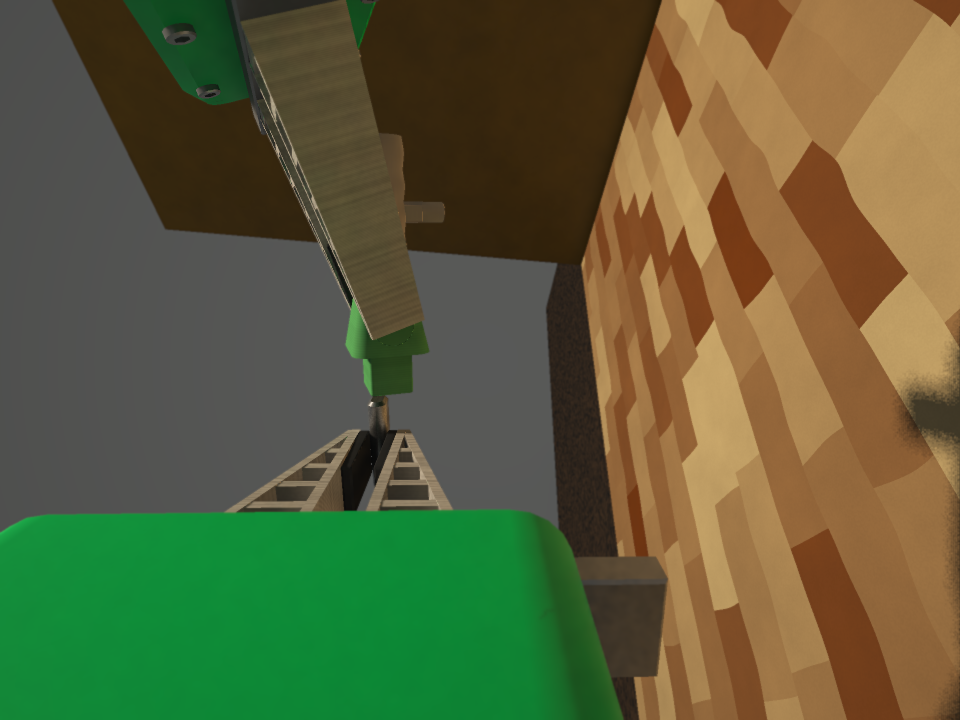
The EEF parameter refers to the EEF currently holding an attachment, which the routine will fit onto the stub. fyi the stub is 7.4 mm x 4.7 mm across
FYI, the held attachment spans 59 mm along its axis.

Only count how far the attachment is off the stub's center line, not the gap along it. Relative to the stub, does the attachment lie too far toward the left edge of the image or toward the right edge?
It lies too far toward the right edge.
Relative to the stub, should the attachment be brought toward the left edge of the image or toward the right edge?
It should be brought toward the left edge.
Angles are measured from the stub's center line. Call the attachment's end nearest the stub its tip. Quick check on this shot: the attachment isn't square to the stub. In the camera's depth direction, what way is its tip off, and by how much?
Toward the camera, 3°
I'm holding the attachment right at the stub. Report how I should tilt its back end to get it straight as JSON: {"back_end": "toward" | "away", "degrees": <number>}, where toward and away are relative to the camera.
{"back_end": "toward", "degrees": 3}
